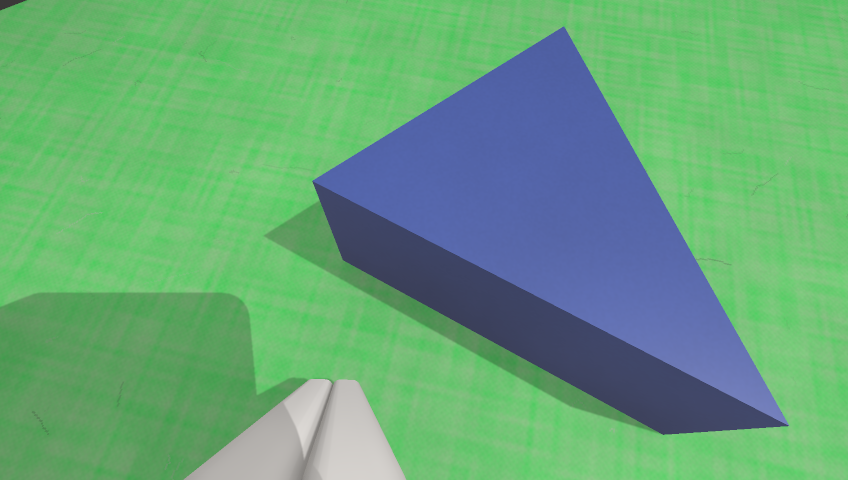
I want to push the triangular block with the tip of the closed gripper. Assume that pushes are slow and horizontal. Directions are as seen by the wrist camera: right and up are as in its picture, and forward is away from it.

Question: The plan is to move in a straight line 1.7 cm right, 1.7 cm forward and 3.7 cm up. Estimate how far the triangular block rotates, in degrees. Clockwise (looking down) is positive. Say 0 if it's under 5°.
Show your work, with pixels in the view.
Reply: The push goes from (334, 398) to (414, 224).
In the view, it goes mostly up.
The center of mass is at (519, 230). Projected to the push's height, it's at (511, 247).
The push's line passes left of the center of mass.
Pushing up, left of the center of mass, turns it clockwise.
Answer: 16

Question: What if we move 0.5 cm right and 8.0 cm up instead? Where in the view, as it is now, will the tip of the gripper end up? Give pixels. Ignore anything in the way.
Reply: (356, 21)

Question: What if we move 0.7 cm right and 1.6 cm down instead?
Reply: (369, 475)

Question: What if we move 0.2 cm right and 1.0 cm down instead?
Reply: (346, 444)
